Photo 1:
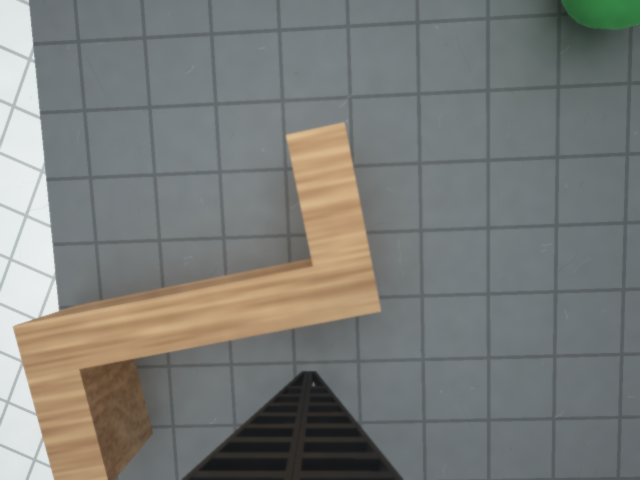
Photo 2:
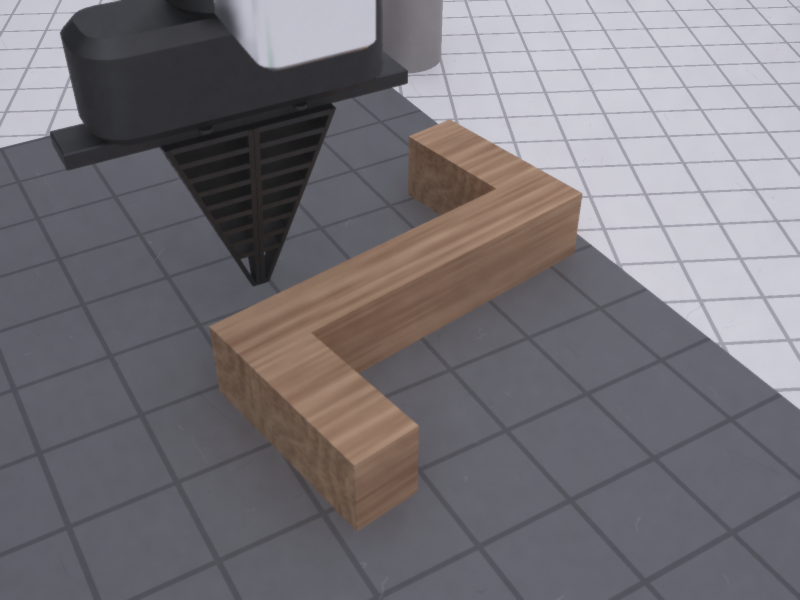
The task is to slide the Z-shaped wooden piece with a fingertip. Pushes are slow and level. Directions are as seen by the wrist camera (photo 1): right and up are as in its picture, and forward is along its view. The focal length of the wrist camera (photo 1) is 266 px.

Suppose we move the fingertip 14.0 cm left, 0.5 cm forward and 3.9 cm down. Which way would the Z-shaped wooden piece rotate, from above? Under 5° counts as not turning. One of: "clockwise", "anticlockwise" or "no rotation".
clockwise

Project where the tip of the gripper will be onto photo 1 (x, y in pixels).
(48, 442)

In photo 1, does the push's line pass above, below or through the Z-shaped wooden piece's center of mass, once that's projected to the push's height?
Below it
